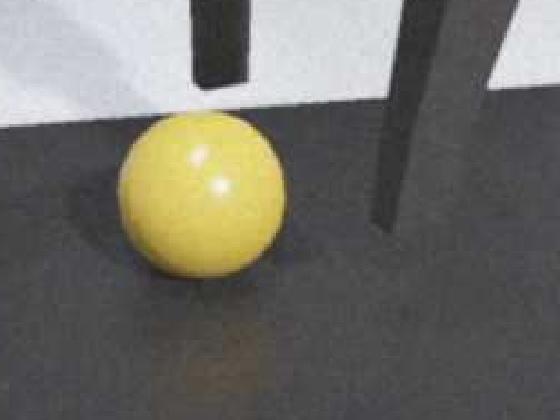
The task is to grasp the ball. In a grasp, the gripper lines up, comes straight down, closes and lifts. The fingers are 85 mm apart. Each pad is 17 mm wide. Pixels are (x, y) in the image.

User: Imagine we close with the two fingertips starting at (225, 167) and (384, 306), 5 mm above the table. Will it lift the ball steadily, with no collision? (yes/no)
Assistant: no
